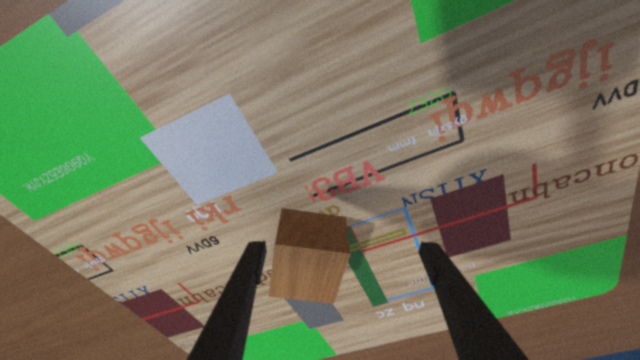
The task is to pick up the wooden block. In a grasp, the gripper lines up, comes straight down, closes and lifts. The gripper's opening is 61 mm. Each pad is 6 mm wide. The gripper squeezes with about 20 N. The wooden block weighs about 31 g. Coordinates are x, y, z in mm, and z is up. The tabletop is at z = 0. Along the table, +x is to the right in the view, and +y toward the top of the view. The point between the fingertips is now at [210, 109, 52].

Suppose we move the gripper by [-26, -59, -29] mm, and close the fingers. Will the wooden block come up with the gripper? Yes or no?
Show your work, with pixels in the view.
Open fingertips: [241, 282] and [342, 282]
Their height above the table: 24 mm
Way in: clear.
The fingers overlap it by 7 mm from their tips.
Width at the pads: 41 mm
Once gripped, the pads press on it about 5° from head-on.
Weight: about 31 g
Center of mass: [307, 255], 14 mm horizontally from the middle of where it's gripped
The pads can hold that.
Answer: Yes

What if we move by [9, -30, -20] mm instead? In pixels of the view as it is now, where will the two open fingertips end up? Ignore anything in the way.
[296, 259] and [414, 259]

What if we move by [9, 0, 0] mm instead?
[290, 245] and [442, 246]

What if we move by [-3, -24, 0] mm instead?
[264, 284] and [401, 285]

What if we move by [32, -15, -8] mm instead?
[343, 257] and [477, 257]

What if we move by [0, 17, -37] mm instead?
[275, 163] and [402, 164]

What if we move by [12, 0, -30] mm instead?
[301, 201] and [425, 202]

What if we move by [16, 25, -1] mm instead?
[305, 192] and [476, 193]
